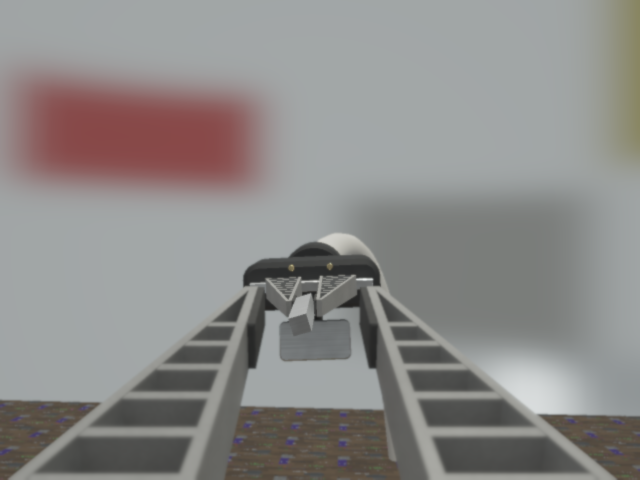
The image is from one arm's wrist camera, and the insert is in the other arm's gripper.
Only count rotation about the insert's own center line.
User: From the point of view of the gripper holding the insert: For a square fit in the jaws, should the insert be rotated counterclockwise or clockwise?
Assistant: Counterclockwise
